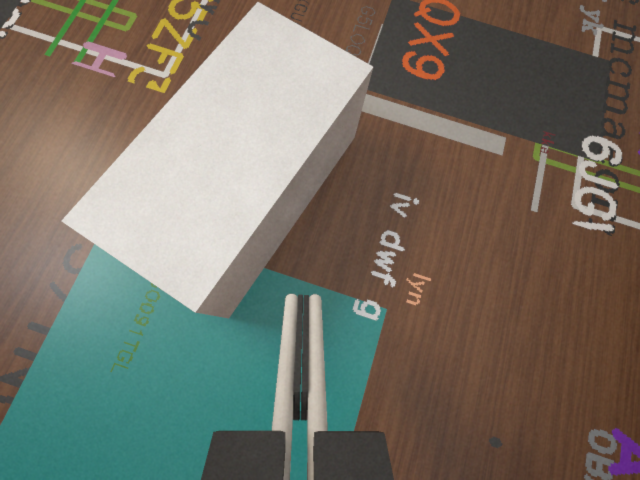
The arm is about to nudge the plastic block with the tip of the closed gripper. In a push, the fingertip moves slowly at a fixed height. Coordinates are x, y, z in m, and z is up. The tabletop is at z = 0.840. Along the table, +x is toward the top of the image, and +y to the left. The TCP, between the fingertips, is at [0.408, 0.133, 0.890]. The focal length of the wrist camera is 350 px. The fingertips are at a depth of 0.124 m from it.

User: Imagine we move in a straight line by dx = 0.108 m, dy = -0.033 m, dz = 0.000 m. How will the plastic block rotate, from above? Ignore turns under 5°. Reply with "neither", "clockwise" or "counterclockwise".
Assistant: neither

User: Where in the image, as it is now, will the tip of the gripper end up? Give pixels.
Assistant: [381, 57]

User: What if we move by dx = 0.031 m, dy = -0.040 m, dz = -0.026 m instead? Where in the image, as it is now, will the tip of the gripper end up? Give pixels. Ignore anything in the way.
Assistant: [392, 241]

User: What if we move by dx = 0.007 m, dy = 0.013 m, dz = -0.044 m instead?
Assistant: [276, 297]
